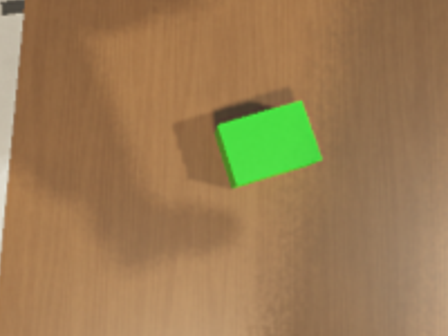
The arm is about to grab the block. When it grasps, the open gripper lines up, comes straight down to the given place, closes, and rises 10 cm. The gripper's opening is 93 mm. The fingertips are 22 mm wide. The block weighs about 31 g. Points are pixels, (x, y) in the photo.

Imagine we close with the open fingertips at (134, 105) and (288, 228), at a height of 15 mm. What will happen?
It slips out as the fingers close.
